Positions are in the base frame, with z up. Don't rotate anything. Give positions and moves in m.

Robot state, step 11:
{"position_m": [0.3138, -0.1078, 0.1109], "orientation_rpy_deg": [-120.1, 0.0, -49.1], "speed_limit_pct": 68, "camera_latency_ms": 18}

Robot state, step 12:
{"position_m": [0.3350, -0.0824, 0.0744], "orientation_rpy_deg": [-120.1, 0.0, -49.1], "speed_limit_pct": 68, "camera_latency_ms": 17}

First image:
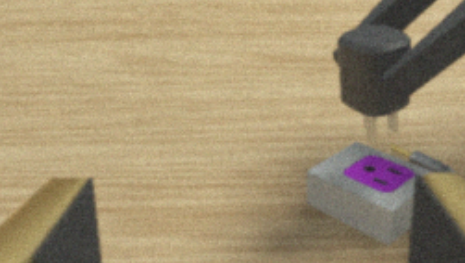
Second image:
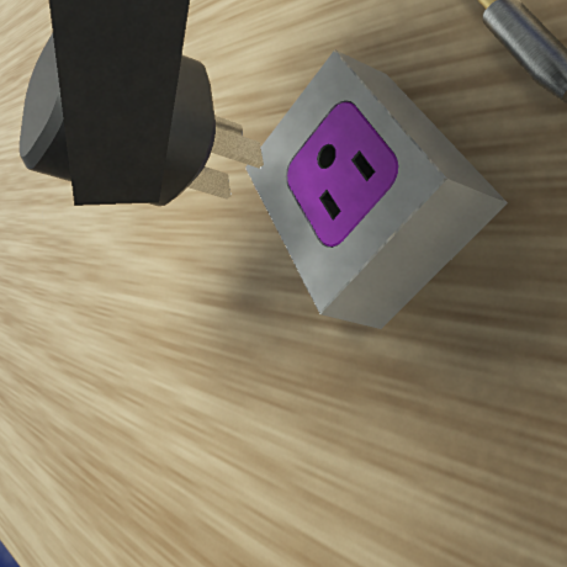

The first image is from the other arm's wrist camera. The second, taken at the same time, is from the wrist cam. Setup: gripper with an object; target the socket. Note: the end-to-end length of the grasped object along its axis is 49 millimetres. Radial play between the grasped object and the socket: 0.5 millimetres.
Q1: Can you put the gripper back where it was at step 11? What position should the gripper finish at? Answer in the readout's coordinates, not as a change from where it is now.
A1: [0.3138, -0.1078, 0.1109]
